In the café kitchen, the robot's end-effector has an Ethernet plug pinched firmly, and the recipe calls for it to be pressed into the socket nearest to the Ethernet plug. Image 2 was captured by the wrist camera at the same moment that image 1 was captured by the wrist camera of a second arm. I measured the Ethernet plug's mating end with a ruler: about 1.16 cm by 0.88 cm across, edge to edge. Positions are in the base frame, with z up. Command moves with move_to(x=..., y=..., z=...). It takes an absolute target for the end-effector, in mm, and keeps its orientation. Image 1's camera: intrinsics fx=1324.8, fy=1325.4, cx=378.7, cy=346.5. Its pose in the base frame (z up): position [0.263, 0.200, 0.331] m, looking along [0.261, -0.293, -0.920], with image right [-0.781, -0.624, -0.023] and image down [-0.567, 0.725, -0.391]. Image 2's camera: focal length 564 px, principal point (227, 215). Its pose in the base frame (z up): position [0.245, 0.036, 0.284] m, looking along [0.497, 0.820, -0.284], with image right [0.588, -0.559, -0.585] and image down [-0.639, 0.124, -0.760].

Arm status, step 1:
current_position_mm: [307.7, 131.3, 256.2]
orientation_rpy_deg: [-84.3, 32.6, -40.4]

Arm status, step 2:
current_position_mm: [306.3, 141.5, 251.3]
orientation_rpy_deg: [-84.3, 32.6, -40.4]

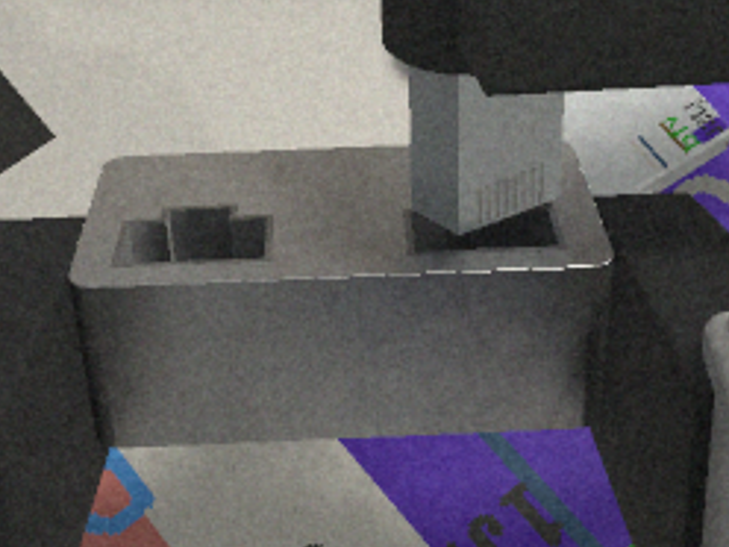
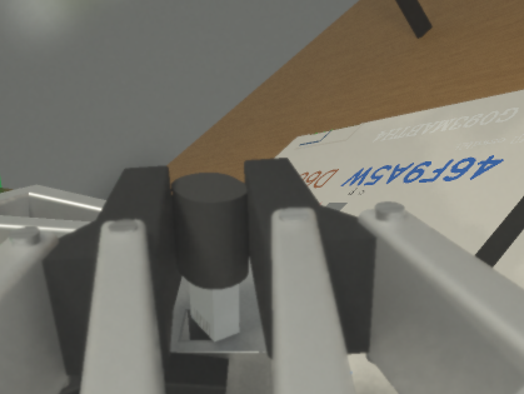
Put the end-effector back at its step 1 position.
move_to(x=307.7, y=131.3, z=256.2)
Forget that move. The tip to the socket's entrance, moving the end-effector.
move_to(x=304.5, y=144.5, z=253.2)
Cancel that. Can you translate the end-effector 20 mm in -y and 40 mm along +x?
move_to(x=346.3, y=121.5, z=251.3)
